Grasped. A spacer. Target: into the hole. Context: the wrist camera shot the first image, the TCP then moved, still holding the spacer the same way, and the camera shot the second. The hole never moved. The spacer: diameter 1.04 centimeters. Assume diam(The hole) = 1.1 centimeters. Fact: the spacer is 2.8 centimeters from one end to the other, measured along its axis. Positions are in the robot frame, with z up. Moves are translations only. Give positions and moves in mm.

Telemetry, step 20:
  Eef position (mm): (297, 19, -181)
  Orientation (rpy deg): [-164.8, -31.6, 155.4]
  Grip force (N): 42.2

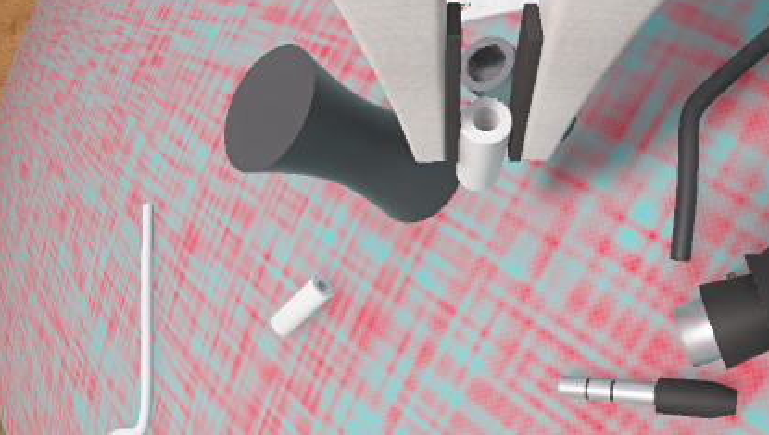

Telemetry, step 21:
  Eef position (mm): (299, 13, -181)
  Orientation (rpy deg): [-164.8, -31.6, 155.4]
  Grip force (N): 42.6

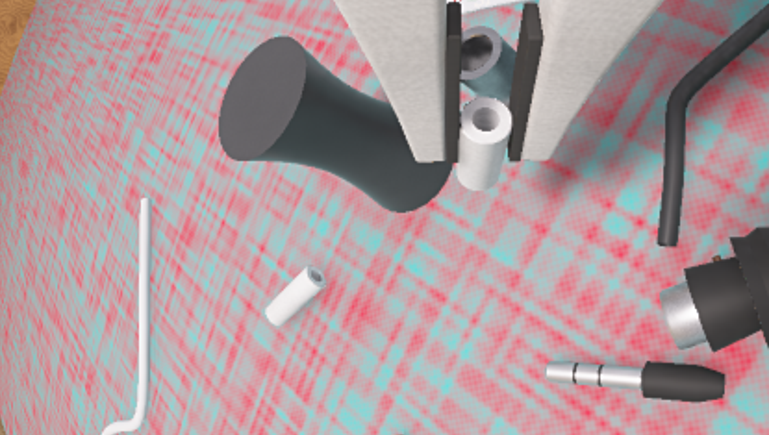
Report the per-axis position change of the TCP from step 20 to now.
(2, -6, 0)

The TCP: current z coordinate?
-181

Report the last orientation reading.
[-164.8, -31.6, 155.4]

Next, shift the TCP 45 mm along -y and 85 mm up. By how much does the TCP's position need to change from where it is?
(0, -45, 85)
